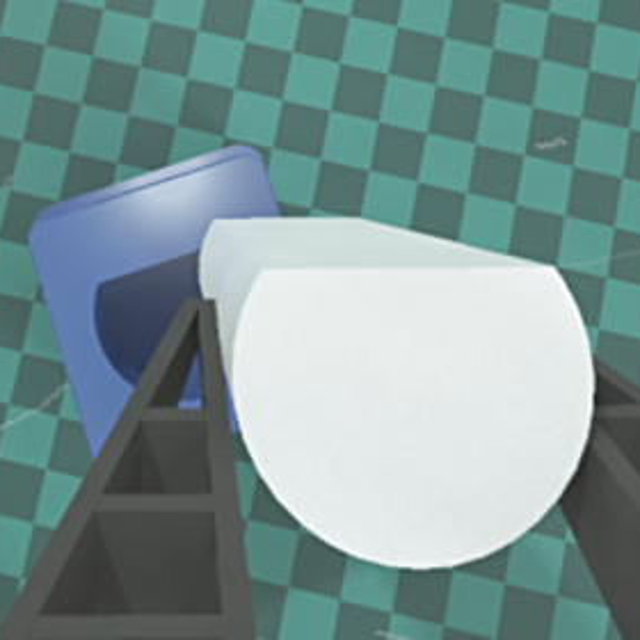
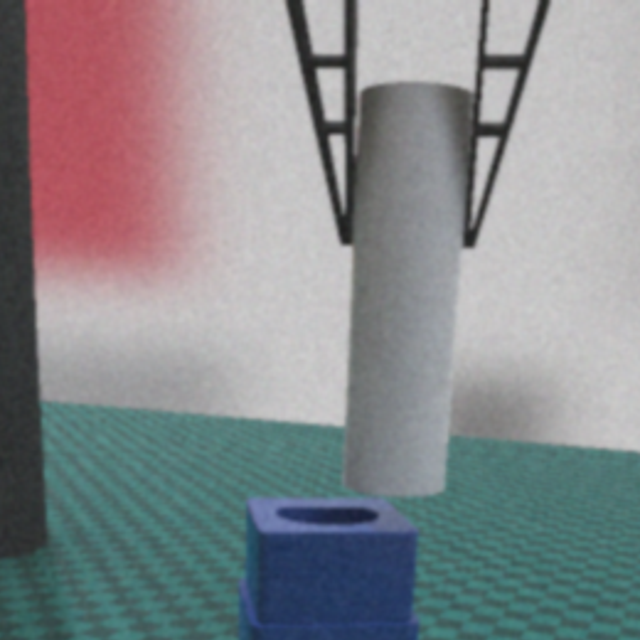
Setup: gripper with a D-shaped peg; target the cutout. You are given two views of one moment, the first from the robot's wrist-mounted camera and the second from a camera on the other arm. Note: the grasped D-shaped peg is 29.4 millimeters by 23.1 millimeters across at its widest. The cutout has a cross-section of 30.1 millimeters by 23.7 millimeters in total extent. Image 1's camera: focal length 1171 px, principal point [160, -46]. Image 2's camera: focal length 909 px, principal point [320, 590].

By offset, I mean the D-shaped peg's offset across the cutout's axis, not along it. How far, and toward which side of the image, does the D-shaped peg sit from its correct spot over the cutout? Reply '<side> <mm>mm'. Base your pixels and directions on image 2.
right 18.4mm

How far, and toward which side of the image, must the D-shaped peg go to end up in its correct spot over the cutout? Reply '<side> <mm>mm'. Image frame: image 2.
left 18.4mm

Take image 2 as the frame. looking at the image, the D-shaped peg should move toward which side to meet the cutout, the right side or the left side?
the left side

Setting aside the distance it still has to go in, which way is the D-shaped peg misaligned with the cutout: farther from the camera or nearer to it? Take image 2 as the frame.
Farther

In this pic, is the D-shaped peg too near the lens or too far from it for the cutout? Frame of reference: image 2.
Too far
